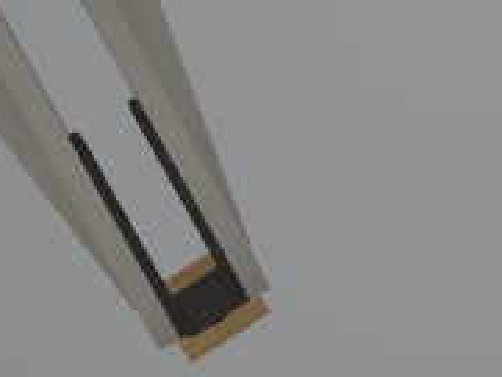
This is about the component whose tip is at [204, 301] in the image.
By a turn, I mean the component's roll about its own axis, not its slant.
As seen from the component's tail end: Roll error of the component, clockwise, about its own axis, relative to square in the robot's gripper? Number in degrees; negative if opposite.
4
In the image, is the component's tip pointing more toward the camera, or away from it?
Toward
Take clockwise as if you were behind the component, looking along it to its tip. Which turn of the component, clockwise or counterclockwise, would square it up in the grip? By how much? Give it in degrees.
4° counterclockwise
